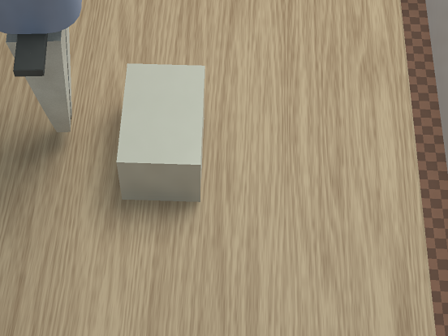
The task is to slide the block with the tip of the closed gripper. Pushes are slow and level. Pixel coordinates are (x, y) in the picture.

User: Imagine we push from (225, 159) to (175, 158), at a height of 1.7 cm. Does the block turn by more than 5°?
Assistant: Yes.
